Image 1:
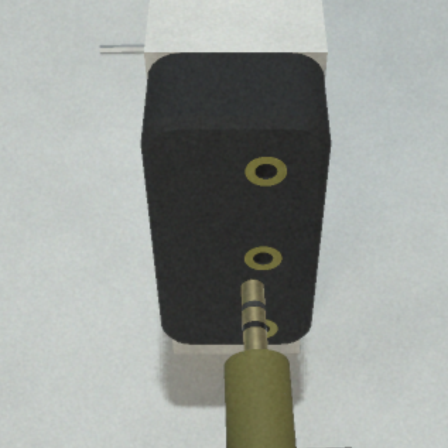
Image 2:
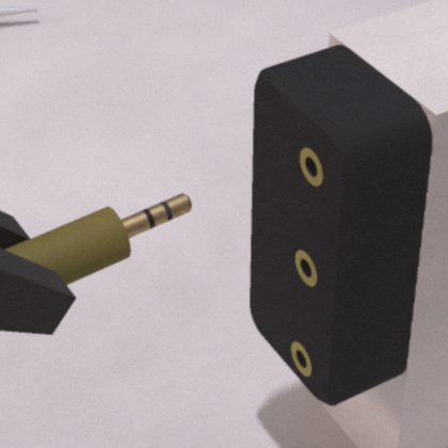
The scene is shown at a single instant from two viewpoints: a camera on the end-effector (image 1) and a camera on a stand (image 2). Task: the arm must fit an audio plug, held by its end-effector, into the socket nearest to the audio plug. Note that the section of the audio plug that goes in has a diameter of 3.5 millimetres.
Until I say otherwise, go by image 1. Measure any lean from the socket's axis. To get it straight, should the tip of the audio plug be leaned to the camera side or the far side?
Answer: Lean it 3° to the far side.
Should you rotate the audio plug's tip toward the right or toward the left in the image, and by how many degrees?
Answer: Toward the right, 2°
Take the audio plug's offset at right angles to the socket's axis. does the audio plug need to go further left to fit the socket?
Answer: no
